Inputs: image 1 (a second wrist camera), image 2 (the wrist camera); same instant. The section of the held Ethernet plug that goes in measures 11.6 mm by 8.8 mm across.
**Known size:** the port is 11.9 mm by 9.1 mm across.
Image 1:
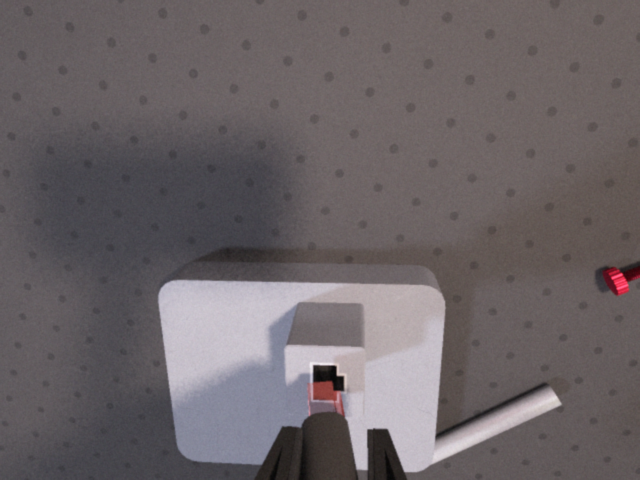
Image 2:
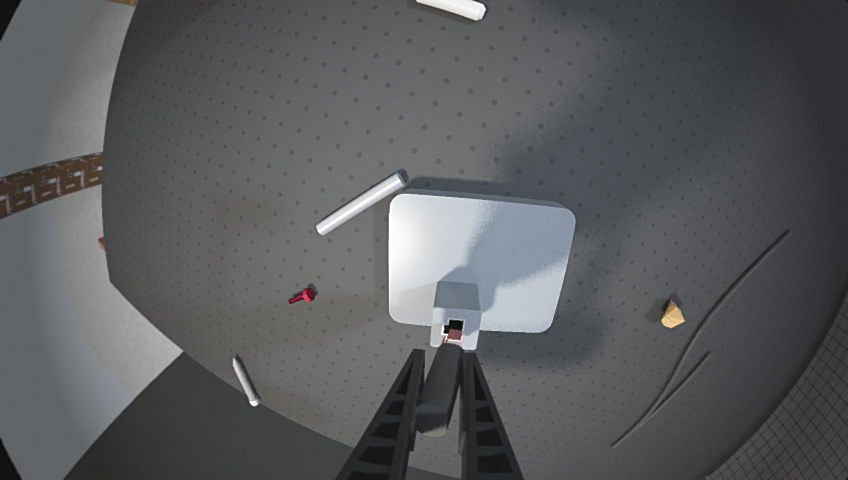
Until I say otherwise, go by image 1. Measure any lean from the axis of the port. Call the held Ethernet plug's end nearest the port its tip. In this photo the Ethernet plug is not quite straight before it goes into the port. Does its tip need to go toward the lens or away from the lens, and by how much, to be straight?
Away from the lens, 2°

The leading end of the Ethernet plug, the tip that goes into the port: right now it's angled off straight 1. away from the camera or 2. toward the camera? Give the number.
2

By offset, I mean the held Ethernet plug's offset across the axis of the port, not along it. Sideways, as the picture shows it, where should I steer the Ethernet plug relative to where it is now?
Further right

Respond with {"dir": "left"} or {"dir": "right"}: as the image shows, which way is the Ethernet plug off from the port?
{"dir": "left"}

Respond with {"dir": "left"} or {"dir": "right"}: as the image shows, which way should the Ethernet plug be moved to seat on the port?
{"dir": "right"}

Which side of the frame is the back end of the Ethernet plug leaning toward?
Right

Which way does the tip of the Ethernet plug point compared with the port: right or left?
Left
